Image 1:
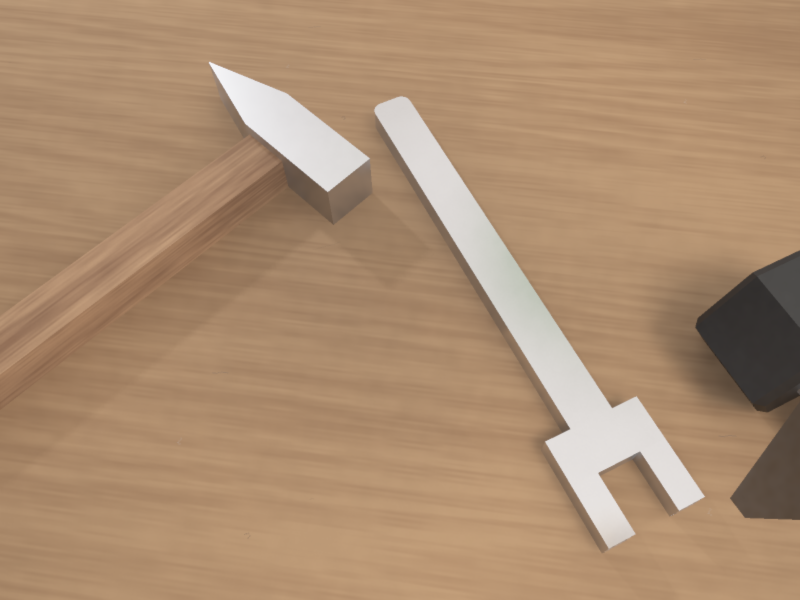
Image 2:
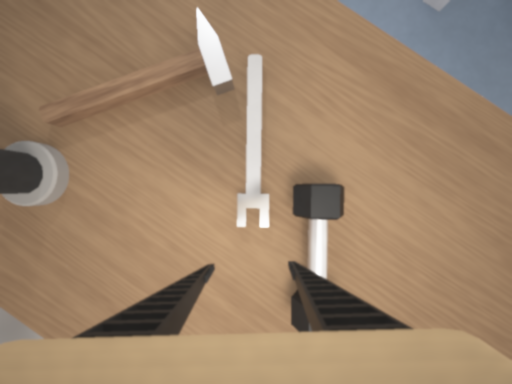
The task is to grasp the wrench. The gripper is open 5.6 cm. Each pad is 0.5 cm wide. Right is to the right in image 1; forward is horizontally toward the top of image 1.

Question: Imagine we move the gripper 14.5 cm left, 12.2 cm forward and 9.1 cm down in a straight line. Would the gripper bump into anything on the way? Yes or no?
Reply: No
